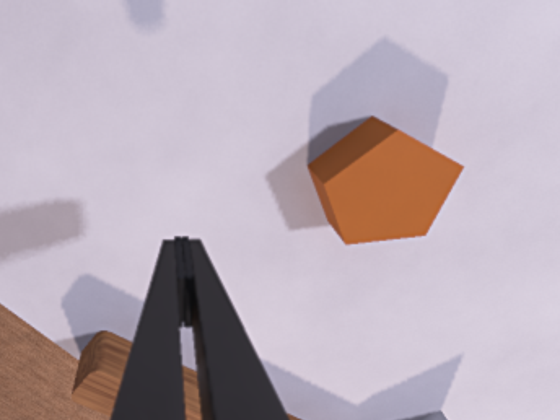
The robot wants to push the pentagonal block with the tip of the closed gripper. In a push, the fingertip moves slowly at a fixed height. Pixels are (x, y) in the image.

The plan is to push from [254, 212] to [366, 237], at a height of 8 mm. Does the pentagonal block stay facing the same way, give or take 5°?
No
